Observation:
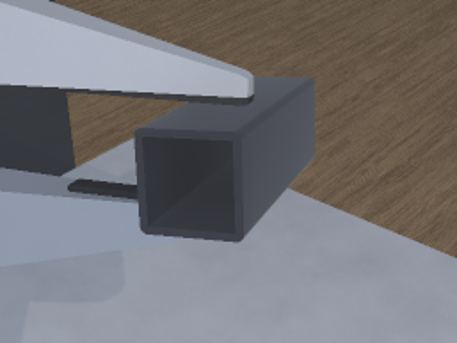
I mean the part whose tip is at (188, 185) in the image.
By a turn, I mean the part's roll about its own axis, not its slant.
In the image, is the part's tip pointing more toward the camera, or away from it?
toward
